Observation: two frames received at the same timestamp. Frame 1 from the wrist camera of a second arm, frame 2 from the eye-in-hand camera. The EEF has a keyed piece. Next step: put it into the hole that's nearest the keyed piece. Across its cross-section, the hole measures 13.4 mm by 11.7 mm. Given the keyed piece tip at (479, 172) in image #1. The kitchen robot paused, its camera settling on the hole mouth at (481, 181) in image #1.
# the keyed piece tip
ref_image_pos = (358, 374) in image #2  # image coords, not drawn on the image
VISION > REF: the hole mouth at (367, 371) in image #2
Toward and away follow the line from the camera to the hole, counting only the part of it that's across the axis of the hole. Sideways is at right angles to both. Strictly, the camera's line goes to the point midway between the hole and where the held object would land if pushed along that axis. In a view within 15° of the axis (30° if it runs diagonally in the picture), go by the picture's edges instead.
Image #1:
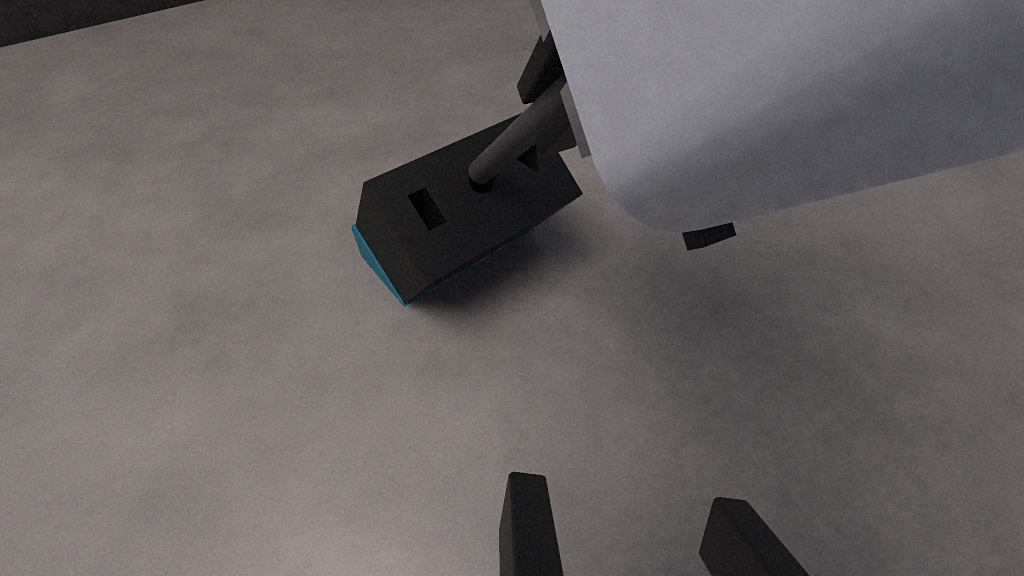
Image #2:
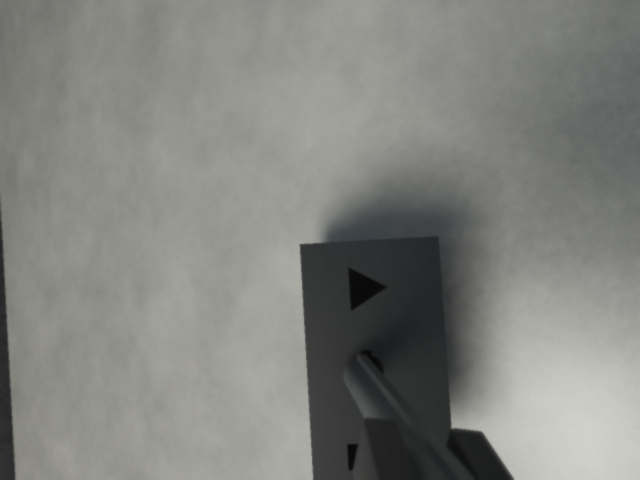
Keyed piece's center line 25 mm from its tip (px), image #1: (502, 152)
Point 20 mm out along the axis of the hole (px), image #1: (496, 163)
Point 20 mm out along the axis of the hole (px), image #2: (375, 391)
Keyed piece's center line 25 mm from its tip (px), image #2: (376, 400)
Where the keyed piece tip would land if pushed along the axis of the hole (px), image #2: (357, 371)
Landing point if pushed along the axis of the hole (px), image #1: (477, 175)

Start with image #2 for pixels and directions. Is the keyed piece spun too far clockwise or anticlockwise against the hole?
clockwise
